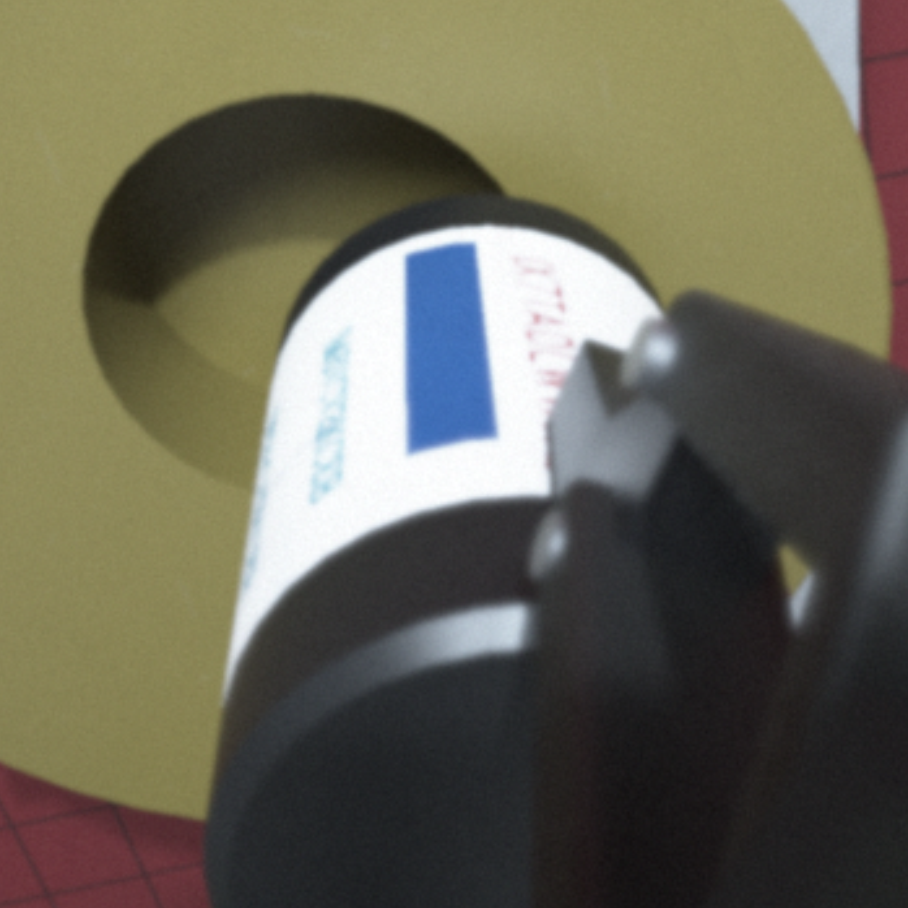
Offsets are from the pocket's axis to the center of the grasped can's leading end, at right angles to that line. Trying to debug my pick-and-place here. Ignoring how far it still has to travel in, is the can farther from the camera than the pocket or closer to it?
Farther
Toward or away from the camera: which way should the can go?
Toward the camera
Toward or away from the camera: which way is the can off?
Away from the camera
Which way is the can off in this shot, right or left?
It's off to the right.
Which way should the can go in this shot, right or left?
It should go left.
